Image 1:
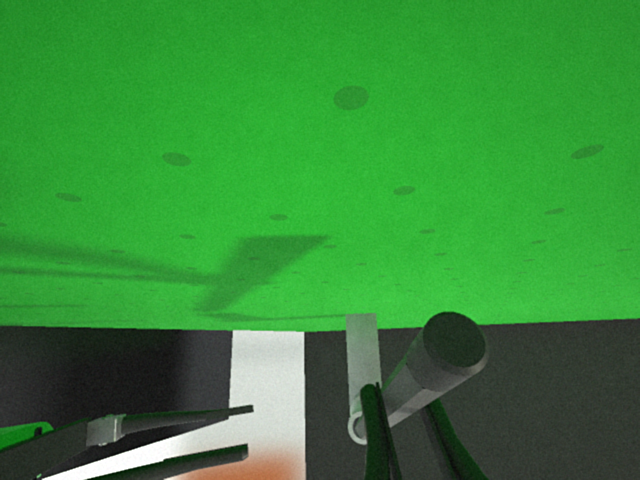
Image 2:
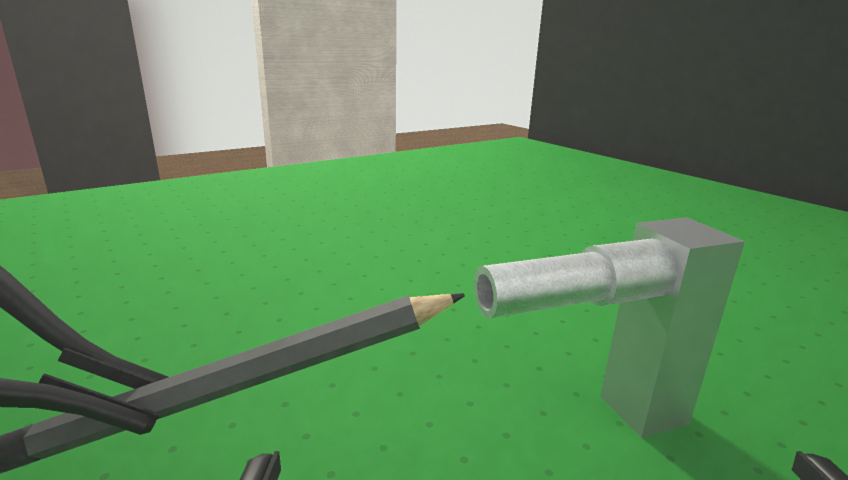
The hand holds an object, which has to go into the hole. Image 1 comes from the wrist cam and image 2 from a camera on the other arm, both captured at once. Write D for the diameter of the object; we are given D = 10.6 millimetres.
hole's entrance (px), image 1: (362, 427)
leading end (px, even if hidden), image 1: (362, 431)
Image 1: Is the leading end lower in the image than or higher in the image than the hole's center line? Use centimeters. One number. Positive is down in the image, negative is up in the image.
+0.02
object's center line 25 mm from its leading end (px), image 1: (367, 425)
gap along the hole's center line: 0.69 cm
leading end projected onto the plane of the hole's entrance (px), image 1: (362, 427)
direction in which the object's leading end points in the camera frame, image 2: [0.95, -0.32, 0.03]
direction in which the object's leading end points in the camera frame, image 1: [0.00, 0.58, 0.82]
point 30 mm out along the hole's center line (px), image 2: (390, 305)
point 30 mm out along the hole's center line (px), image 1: (360, 444)
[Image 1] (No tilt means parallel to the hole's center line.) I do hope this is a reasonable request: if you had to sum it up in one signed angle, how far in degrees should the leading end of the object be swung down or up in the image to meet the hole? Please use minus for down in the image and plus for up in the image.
+18°
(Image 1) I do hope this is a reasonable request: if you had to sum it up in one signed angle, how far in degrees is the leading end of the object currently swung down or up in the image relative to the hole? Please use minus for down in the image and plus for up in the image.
-18°
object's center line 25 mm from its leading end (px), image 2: (385, 321)
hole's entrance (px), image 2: (485, 292)
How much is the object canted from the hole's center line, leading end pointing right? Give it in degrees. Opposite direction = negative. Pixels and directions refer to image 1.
-9
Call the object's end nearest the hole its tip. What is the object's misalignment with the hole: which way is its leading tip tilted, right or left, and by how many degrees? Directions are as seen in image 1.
Left, 9 degrees
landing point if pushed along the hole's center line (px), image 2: (485, 291)
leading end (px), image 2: (464, 294)
